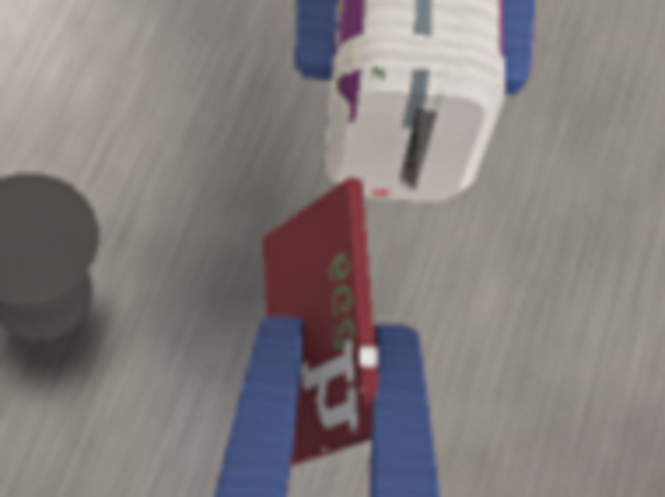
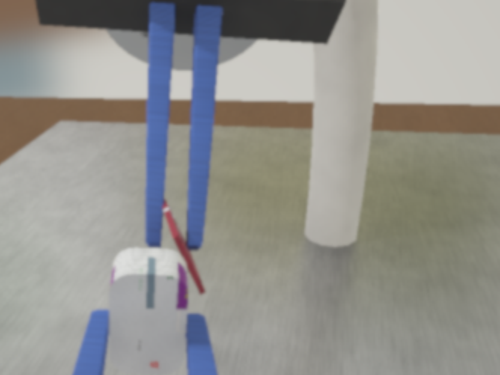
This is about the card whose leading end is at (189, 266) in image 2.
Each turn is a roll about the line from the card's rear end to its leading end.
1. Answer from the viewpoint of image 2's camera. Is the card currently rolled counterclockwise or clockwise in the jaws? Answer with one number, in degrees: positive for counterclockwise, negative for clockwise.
29
